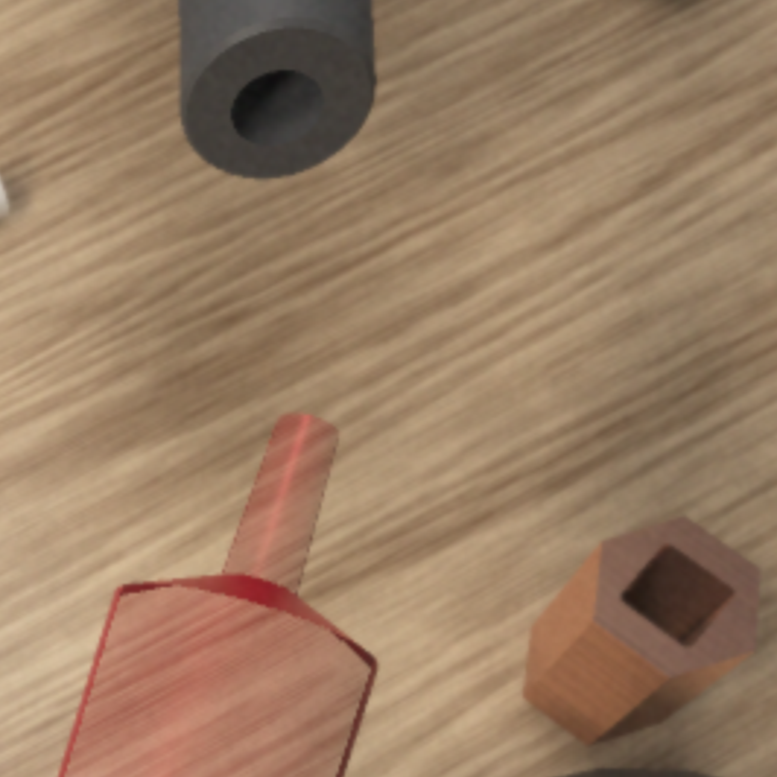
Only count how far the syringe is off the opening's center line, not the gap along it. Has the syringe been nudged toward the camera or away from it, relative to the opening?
Toward it
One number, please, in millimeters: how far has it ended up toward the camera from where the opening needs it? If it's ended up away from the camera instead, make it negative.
+0.7 mm
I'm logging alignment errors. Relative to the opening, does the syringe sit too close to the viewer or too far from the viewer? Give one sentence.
It sits too close to the viewer.
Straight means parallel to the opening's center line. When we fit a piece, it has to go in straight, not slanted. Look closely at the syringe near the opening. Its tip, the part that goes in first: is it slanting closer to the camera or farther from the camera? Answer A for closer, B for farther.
A
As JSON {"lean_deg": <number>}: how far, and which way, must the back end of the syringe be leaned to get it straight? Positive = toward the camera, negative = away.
{"lean_deg": 10}
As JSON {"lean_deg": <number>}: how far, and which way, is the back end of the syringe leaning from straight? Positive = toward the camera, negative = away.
{"lean_deg": -10}
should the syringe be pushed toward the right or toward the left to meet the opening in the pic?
toward the left
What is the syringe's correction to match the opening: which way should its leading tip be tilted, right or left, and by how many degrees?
Left, 19 degrees
